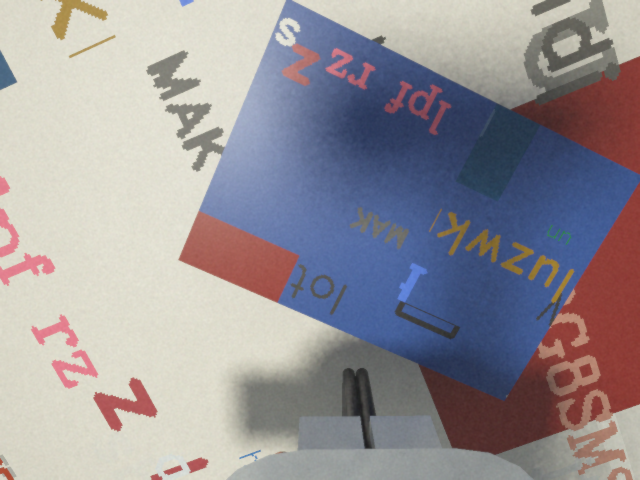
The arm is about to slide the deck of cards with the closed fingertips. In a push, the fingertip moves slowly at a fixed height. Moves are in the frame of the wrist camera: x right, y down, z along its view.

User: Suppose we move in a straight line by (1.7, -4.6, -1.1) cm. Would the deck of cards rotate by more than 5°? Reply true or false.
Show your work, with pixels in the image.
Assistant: The push goes from (354, 404) to (422, 247).
In the image, it goes mostly up.
The center of mass is at (400, 211).
The push's line passes right of the center of mass.
Pushing up, right of the center of mass, turns it counterclockwise.
Answer: true
